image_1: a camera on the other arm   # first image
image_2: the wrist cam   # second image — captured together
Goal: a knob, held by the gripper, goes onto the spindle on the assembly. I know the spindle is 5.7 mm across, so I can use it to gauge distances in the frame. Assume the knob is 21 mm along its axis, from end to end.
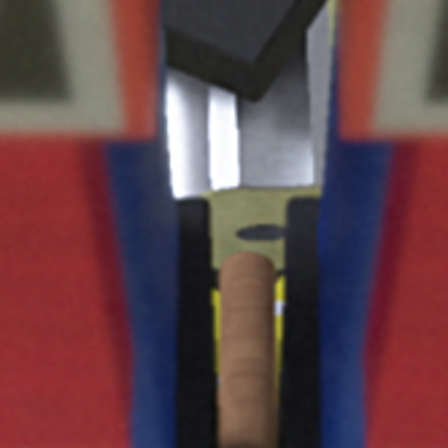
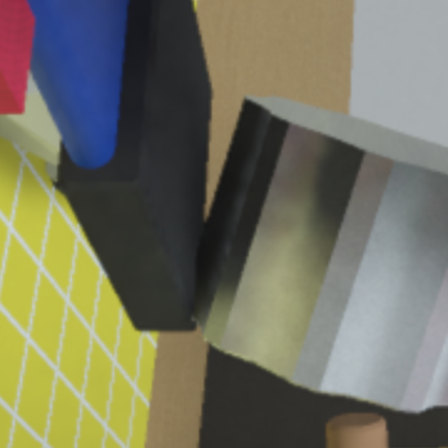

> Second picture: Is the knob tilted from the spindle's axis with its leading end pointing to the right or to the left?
left
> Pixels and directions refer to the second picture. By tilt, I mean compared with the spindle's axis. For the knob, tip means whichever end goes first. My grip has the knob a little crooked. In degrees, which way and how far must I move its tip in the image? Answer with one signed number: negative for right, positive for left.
-22°
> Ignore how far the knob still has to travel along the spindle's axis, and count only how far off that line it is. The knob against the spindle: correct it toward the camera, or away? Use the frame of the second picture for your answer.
toward the camera
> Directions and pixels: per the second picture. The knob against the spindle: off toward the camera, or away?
away
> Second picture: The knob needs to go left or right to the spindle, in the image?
Right
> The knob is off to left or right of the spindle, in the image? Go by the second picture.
Left
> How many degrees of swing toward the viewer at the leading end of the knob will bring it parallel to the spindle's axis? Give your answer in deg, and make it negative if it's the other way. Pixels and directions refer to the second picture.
3
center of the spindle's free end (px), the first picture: (248, 266)
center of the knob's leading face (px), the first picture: (263, 233)
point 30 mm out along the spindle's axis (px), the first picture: (248, 57)
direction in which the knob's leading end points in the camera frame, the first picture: [0.04, 0.99, -0.11]
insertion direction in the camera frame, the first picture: [0.00, 0.88, -0.47]
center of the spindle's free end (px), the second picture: (355, 419)
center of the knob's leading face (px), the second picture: (324, 350)
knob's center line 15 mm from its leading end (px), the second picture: (372, 202)
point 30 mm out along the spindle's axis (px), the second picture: (332, 104)
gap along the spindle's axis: 0.0066 m
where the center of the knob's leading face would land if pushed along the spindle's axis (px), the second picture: (329, 416)
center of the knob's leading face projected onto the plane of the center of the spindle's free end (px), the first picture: (263, 282)
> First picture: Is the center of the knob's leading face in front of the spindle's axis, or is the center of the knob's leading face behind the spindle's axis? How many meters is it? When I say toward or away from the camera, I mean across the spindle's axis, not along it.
behind, 0.0025 m
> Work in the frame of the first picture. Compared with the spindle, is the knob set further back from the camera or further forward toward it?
Further back
